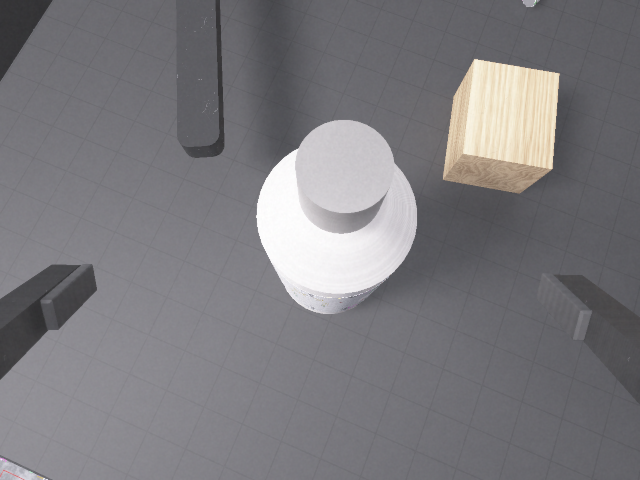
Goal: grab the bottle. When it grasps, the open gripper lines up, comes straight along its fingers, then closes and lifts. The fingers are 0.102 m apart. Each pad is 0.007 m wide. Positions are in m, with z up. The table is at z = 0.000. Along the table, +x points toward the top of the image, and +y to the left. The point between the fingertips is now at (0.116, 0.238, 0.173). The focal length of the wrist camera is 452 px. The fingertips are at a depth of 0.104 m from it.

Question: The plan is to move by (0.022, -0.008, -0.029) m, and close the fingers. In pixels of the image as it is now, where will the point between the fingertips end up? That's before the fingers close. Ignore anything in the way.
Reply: (341, 222)

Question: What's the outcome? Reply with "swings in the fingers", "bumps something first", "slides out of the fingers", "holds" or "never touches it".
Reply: slides out of the fingers

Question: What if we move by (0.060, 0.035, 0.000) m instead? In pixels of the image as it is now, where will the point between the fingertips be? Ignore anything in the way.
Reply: (184, 53)

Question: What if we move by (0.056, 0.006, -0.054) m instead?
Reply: (300, 153)

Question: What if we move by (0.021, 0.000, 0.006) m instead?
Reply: (317, 185)

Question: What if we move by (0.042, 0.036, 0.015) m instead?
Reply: (151, 79)
